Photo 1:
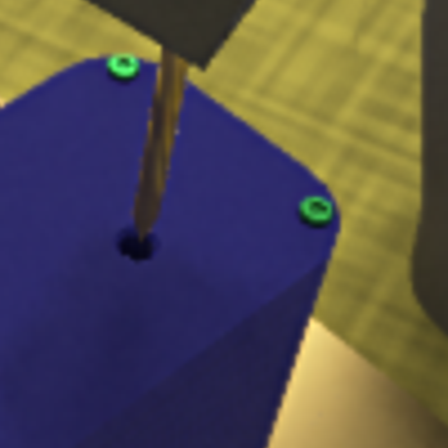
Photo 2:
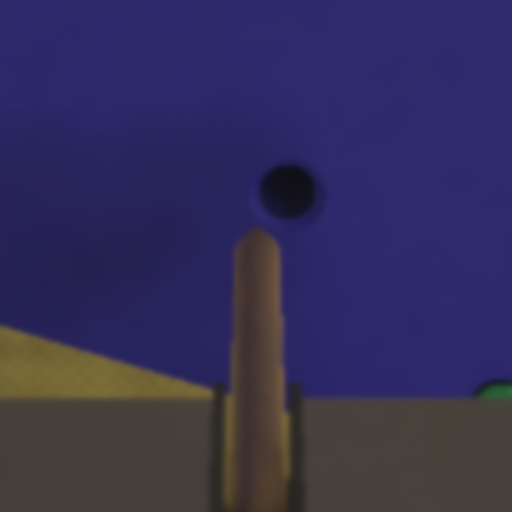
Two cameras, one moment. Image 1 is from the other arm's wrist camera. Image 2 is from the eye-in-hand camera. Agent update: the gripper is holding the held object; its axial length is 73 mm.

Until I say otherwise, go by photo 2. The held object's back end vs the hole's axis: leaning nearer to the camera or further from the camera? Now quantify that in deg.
0°
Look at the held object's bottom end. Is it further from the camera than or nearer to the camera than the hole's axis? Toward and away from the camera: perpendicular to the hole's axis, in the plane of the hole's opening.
Further
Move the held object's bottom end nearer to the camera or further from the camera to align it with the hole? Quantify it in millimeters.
Nearer, 1.2 mm
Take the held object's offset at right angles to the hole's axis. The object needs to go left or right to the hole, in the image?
Right
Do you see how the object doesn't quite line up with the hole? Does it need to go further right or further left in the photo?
It needs to go further right.
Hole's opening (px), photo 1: [136, 243]
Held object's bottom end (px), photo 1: [141, 239]
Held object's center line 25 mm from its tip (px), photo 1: [169, 88]
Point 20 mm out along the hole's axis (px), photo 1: [158, 129]
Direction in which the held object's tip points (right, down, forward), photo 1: [0.01, 0.64, 0.77]
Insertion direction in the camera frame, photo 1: [0.01, 0.64, 0.77]
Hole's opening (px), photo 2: [287, 195]
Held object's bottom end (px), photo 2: [257, 229]
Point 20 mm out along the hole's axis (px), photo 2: [291, 302]
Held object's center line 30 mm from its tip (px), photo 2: [257, 415]
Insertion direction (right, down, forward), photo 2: [0.00, -0.19, 0.98]
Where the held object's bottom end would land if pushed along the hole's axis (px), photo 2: [257, 211]
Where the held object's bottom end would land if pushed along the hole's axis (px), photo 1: [137, 259]
